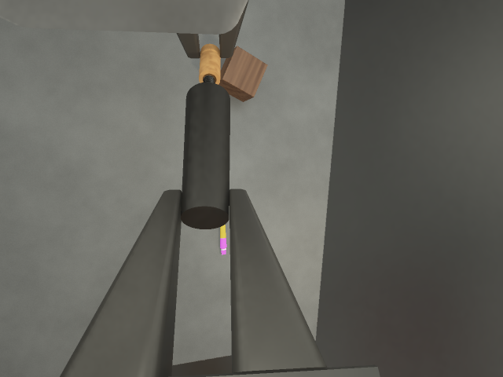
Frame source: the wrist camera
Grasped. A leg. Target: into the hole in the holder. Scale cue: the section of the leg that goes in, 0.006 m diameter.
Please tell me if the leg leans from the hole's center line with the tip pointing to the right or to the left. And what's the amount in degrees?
0 degrees
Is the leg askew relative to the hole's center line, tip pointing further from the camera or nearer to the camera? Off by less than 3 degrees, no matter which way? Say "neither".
neither
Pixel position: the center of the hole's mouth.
(209, 79)
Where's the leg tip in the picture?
(209, 79)
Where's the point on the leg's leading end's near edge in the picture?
(209, 74)
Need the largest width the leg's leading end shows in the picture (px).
11 px
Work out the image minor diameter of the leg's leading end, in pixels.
9 px
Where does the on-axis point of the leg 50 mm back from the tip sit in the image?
(206, 153)
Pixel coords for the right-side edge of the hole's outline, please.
(216, 80)
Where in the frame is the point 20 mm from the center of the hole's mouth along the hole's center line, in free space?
(208, 105)
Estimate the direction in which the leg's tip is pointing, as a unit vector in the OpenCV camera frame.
[-0.06, -0.83, 0.56]
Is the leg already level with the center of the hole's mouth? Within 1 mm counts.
Yes
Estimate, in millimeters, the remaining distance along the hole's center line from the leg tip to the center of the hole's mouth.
0.2 mm
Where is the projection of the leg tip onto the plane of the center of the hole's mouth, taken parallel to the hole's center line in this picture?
(209, 79)
